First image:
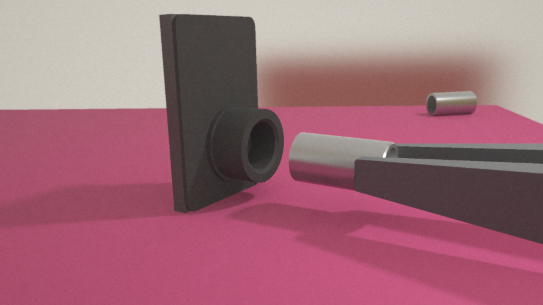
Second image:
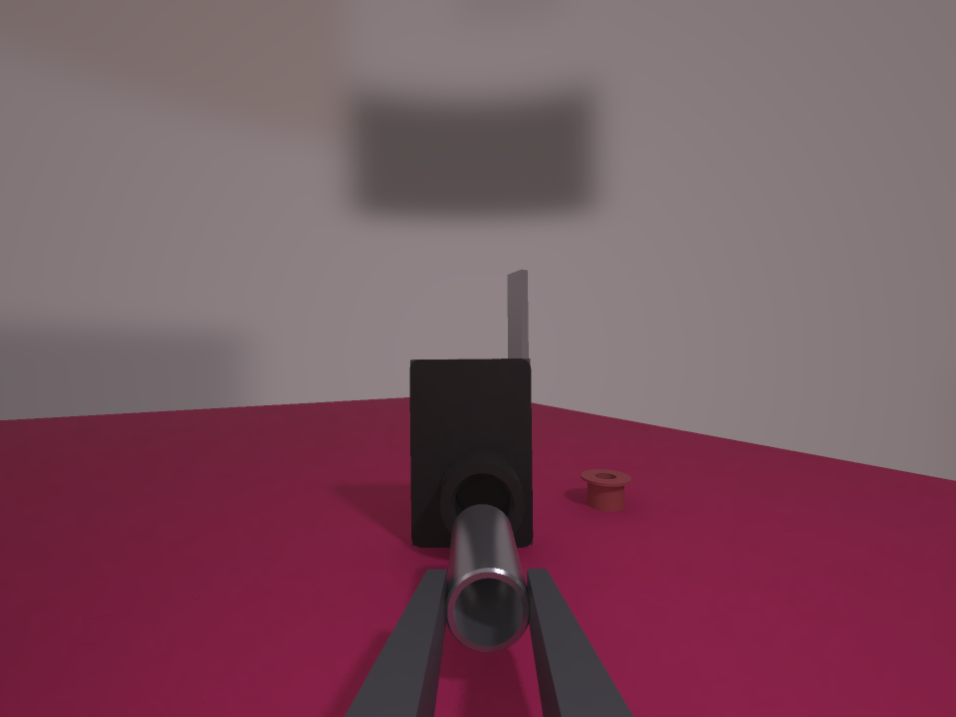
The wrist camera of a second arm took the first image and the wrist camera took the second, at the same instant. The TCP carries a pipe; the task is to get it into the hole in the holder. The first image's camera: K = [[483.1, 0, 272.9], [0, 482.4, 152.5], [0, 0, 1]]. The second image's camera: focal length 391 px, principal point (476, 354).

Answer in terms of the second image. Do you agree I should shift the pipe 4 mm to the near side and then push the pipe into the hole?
No. Swing the pipe's back end 3° left, pivoting on its tip. Then make that move, and slide it straight in.
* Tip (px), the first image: (300, 156)
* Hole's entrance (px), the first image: (264, 146)
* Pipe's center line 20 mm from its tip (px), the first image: (332, 161)
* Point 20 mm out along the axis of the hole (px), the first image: (292, 149)
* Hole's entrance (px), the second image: (482, 505)
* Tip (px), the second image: (481, 534)
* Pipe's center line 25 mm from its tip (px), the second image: (484, 564)
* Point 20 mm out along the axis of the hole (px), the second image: (482, 521)
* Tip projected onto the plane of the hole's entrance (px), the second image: (482, 512)
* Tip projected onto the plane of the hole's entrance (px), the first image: (264, 152)
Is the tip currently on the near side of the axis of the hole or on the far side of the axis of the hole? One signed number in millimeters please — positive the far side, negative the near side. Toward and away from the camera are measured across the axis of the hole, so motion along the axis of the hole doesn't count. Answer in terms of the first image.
1
